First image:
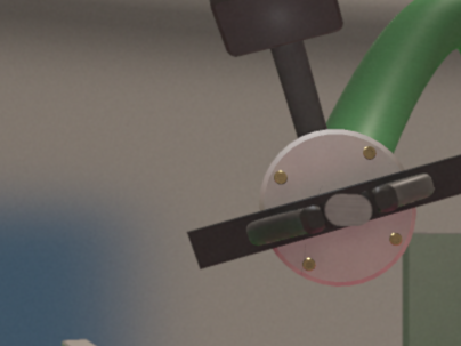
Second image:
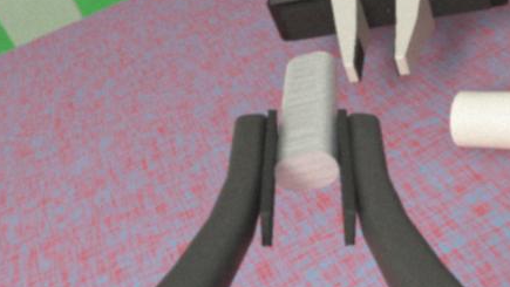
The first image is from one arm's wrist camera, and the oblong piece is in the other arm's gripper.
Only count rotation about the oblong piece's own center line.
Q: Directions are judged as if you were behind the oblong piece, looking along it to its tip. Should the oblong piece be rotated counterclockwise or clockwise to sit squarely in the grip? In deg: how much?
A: Clockwise, 17°
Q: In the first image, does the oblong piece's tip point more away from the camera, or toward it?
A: Toward
